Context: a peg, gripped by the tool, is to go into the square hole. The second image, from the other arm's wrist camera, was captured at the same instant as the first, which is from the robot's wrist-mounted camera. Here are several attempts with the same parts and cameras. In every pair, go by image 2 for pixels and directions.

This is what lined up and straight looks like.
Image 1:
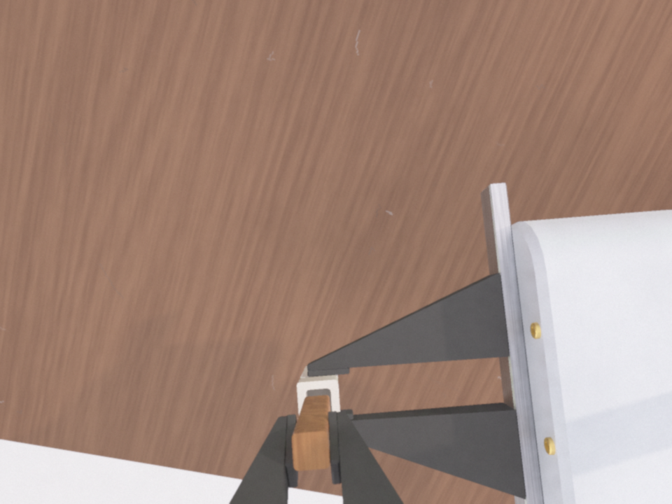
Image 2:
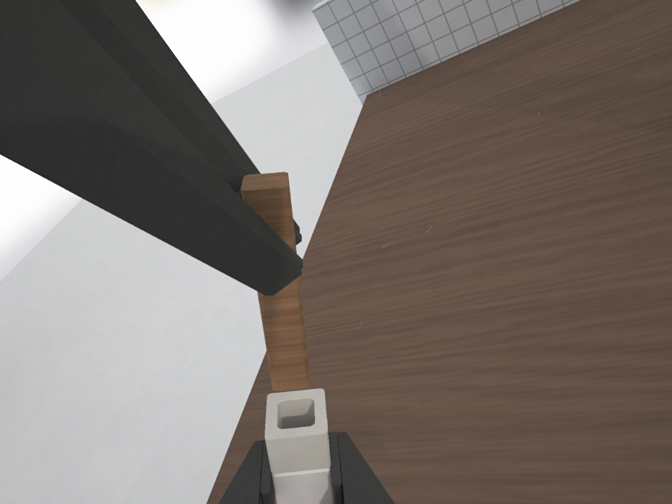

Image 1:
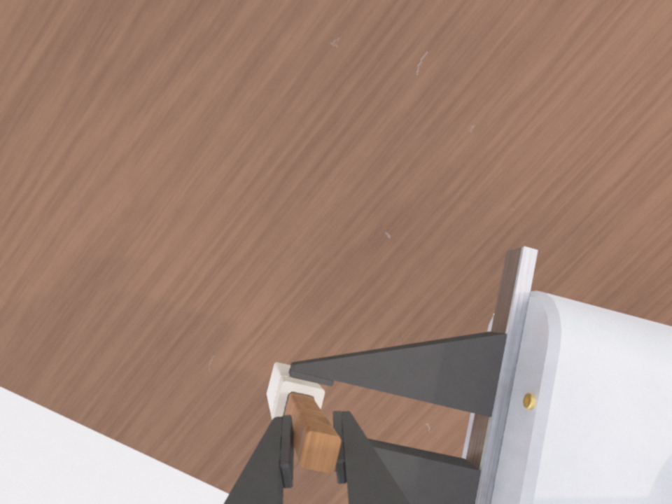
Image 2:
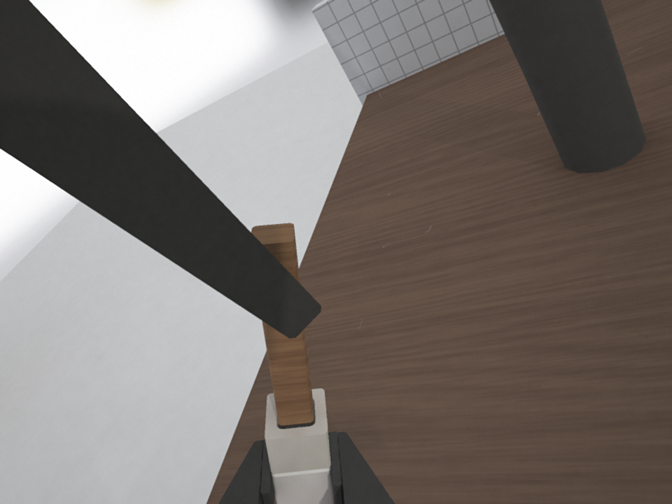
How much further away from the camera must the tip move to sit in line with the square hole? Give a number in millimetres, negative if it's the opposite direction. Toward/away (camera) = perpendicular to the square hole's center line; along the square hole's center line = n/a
0.0
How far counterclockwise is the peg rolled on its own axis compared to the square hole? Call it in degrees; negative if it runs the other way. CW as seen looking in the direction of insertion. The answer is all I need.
0
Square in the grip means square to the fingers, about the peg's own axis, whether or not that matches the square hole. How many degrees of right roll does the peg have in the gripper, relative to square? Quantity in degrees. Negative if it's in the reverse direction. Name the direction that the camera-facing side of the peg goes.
-18
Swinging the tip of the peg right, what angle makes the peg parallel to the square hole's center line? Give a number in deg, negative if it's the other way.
0
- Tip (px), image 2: (295, 410)

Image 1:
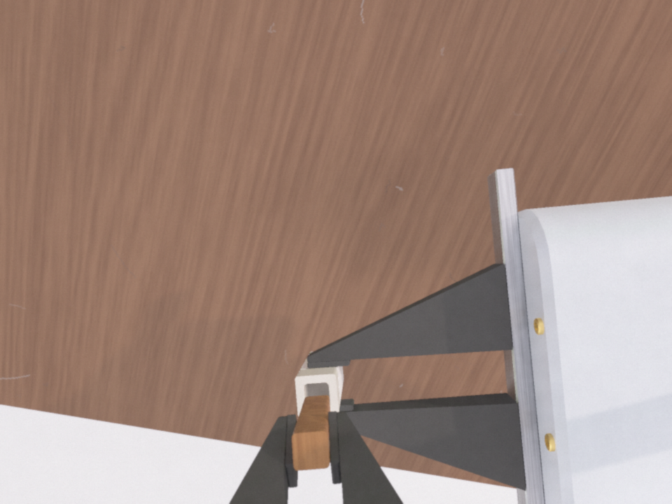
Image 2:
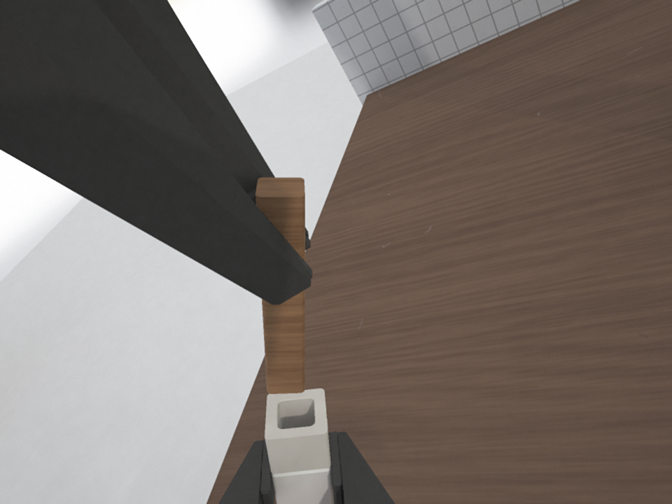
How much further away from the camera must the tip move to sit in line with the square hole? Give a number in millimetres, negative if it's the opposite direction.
0.9
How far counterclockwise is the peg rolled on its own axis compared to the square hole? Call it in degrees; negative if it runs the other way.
0
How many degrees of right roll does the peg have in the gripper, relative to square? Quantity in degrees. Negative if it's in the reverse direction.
0
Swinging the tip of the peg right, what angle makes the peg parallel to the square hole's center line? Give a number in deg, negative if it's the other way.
5
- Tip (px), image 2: (286, 379)
